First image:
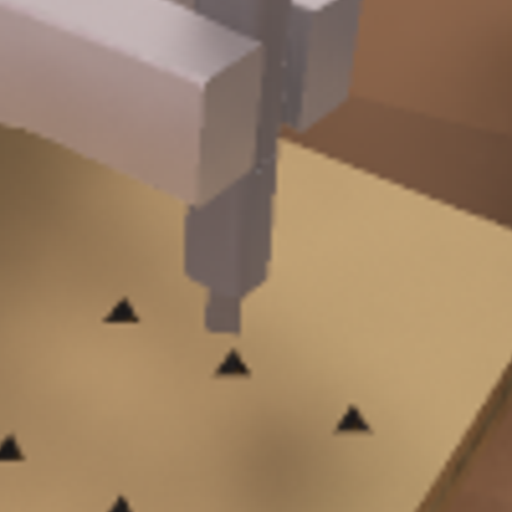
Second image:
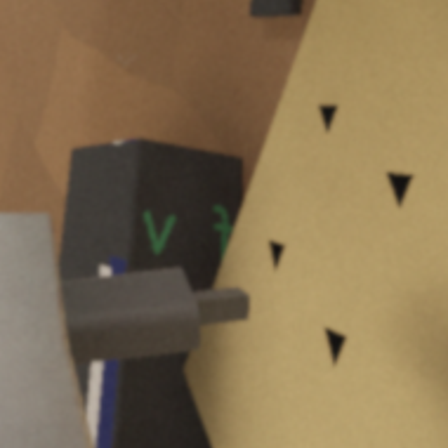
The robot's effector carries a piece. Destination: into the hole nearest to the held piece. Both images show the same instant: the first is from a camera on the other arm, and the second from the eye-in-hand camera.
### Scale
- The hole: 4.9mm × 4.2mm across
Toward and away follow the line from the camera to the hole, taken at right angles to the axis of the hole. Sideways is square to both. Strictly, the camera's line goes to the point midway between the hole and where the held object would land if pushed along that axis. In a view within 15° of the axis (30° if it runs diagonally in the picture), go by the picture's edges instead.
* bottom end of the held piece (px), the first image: (223, 327)
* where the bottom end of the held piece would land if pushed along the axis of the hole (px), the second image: (331, 314)
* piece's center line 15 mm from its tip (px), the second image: (133, 313)
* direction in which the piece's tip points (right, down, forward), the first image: [-0.12, 0.83, 0.54]
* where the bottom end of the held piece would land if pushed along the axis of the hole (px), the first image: (237, 388)
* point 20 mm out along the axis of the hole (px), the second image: (191, 320)
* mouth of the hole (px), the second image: (334, 343)
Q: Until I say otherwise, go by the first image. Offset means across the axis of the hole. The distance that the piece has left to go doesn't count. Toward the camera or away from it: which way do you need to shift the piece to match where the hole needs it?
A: Away
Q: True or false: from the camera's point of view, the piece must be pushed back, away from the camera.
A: True
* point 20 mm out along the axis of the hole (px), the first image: (210, 262)
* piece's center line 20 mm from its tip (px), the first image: (231, 177)
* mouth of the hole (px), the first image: (232, 366)
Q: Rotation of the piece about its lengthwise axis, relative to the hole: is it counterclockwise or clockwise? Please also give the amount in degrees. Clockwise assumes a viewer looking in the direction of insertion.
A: Hard to tell from this view: probably between 24 degrees clockwise and 5 degrees counterclockwise. A closer look or another angle would help.
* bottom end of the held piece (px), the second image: (246, 300)
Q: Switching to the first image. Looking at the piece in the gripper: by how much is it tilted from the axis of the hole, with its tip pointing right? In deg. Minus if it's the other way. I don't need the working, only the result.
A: -12
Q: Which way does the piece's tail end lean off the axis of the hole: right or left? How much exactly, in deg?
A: 12 degrees right
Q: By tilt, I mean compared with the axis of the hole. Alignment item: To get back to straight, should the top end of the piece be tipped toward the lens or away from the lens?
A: The top end should be tipped 13° toward the lens.
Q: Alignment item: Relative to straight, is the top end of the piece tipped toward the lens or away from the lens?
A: The top end is tipped 13° away from the lens.
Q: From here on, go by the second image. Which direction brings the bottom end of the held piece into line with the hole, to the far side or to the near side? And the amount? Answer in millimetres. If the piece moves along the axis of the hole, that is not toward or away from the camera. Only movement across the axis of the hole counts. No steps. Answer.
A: 0.2 mm to the near side
